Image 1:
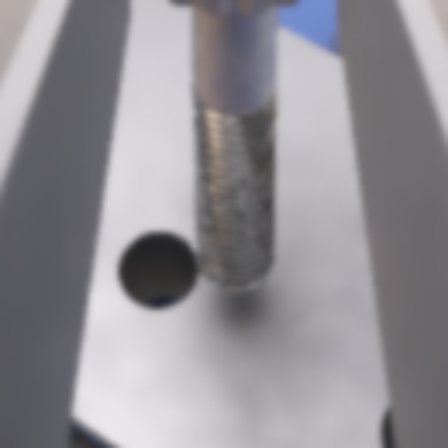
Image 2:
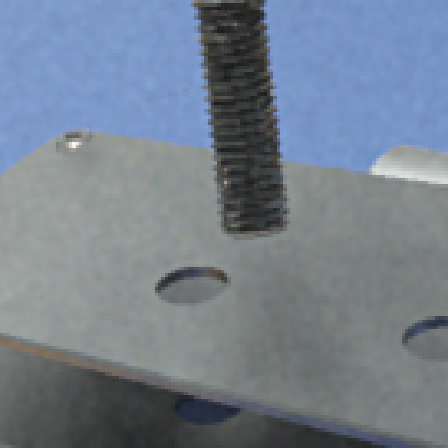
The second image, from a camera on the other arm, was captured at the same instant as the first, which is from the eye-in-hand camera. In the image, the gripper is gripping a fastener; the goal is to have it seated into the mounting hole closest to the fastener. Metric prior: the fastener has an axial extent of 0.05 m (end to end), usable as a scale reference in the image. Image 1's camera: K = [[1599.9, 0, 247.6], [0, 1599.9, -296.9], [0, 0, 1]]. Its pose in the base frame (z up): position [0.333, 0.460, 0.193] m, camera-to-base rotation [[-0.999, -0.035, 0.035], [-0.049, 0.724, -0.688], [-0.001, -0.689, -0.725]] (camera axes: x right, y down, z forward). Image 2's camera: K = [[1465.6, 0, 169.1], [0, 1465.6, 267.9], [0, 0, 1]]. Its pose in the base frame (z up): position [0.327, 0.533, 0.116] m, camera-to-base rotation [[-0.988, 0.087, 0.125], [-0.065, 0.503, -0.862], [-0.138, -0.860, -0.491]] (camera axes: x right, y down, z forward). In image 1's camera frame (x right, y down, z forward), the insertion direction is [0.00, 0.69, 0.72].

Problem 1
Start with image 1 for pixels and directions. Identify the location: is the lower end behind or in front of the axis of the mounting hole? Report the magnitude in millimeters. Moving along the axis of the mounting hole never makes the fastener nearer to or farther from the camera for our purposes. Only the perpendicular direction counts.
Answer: in front, 3.1 mm
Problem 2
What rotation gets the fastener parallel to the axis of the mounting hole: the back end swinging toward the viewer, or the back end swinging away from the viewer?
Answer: toward
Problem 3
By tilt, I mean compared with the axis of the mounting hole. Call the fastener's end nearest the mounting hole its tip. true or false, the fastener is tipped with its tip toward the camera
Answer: true
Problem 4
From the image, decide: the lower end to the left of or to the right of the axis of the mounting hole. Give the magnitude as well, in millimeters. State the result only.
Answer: right, 7.9 mm
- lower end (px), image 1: (235, 259)
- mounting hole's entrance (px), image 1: (158, 269)
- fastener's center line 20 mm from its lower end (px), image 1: (234, 124)
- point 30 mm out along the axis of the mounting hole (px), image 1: (144, 126)
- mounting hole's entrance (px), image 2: (192, 285)
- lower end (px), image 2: (255, 228)
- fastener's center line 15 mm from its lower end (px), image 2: (239, 96)
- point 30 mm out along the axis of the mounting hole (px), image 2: (155, 42)
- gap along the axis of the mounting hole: 7.8 mm
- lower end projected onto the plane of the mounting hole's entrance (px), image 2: (262, 288)
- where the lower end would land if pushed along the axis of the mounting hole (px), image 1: (235, 292)
